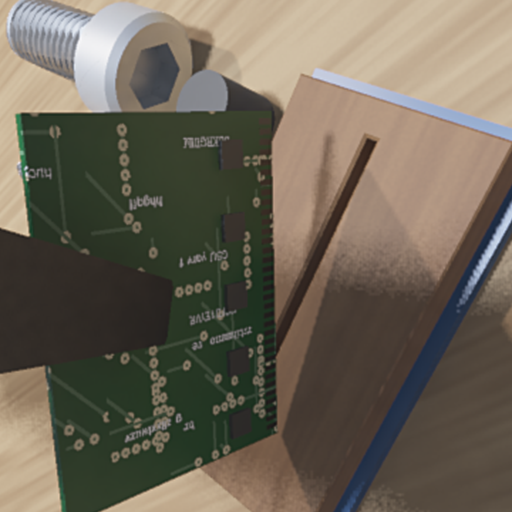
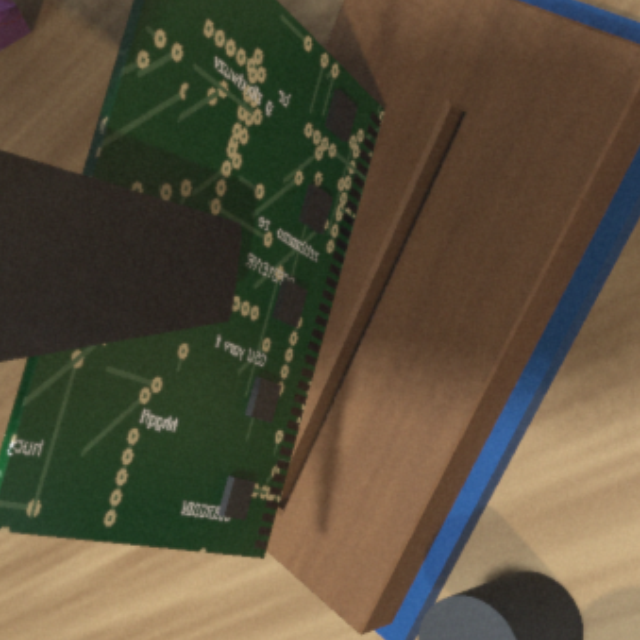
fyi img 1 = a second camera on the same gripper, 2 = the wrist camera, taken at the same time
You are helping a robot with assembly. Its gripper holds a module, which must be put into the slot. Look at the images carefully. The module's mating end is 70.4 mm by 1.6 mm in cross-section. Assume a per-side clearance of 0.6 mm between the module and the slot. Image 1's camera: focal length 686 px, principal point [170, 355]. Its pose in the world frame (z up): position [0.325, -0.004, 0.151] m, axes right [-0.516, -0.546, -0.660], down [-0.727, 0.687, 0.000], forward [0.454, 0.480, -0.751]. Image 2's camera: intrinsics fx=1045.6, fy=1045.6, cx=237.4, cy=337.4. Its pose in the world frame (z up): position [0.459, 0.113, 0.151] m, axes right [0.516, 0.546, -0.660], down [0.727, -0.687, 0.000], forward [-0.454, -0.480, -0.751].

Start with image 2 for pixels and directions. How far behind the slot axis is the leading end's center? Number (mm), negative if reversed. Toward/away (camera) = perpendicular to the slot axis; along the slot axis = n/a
-0.5
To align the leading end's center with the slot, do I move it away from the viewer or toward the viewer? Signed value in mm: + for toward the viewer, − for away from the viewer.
-0.5
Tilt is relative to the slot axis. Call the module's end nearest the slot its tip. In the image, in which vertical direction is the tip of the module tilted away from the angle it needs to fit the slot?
Down
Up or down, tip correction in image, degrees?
Up 13°
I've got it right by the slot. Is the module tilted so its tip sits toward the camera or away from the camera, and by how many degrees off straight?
Tip away from the camera, 9°
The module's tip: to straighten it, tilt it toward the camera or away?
Toward, by 9°.
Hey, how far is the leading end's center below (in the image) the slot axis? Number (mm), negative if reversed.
1.3
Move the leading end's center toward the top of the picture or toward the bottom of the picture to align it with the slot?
Up
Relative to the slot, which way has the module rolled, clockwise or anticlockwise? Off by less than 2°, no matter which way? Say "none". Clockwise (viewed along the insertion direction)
Anticlockwise
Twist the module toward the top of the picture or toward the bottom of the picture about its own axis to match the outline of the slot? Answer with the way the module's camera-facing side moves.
Down
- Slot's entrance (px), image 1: [299, 291]
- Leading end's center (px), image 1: [272, 281]
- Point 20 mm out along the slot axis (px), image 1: [249, 284]
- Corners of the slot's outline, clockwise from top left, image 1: [364, 138], [375, 142], [242, 424], [234, 418]
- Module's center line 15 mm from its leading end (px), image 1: [223, 293]
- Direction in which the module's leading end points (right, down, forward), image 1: [0.76, -0.23, 0.62]
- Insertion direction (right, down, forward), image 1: [0.66, 0.00, 0.75]
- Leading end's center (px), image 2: [321, 328]
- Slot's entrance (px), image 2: [359, 321]
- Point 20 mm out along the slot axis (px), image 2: [280, 319]
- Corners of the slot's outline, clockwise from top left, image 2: [447, 107], [462, 113], [281, 509], [270, 500]
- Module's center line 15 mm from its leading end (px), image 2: [273, 303]
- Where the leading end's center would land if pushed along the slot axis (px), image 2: [362, 329]
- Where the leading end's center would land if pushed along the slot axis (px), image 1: [297, 285]
